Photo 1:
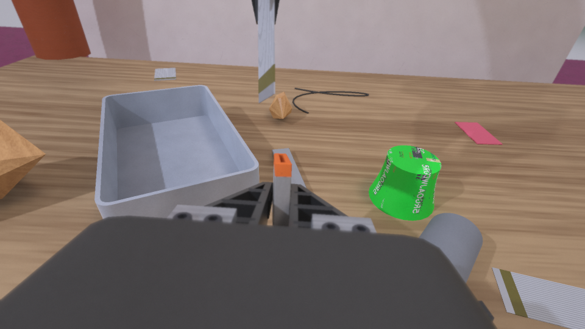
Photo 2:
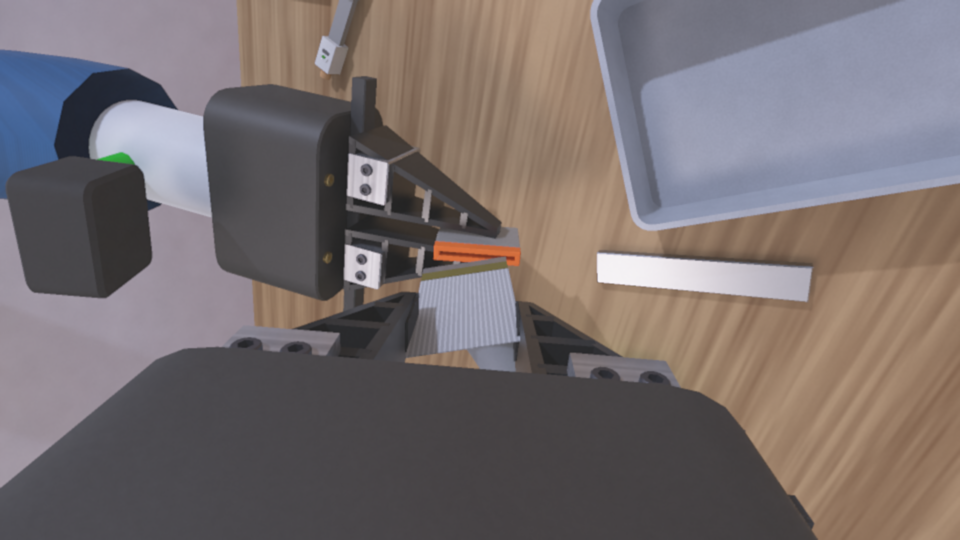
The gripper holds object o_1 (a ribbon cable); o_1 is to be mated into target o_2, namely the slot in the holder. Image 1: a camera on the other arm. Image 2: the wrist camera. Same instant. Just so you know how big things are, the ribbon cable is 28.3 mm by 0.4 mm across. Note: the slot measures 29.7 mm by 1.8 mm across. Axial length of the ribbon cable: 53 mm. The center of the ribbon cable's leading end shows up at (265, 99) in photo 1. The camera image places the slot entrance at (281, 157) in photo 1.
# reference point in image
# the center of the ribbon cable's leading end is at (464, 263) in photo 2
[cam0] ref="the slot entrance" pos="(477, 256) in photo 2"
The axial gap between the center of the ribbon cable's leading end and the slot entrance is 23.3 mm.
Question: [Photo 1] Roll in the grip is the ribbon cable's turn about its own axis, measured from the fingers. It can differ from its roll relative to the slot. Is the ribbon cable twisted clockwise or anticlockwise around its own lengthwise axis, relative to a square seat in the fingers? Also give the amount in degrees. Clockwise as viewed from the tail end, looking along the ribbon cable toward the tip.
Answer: 13 deg anticlockwise

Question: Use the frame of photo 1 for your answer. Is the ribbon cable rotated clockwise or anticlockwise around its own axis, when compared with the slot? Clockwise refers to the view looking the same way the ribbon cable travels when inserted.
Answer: anticlockwise

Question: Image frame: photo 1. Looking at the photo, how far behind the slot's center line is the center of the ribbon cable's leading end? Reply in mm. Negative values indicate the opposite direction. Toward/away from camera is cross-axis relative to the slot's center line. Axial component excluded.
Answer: -4.2

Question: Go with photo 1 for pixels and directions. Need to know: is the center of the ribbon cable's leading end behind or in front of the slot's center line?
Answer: in front

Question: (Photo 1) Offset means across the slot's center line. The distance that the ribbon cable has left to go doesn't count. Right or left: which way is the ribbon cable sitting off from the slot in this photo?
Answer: left

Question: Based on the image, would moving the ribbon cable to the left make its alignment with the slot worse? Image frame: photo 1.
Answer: Yes

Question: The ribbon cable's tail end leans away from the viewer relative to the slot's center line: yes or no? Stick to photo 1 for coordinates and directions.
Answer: yes

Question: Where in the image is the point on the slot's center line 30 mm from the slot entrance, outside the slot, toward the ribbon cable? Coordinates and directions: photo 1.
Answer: (285, 83)

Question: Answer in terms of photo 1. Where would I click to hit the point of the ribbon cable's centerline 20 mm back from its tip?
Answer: (265, 46)

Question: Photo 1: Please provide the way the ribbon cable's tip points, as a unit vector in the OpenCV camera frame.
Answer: [0.00, 1.00, 0.09]

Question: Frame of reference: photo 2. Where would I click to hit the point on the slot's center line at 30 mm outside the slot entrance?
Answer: (474, 292)

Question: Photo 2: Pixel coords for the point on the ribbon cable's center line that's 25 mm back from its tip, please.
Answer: (464, 296)

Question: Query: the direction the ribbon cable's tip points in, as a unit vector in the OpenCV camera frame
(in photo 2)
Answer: [-0.04, -0.39, 0.92]

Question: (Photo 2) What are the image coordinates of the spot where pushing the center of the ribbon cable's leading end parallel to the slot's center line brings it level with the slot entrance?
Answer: (467, 237)

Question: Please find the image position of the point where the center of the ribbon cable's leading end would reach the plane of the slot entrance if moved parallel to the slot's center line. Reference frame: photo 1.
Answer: (263, 158)

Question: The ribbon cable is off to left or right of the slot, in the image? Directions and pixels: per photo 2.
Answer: Left

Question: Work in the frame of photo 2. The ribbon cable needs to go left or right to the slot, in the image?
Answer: Right
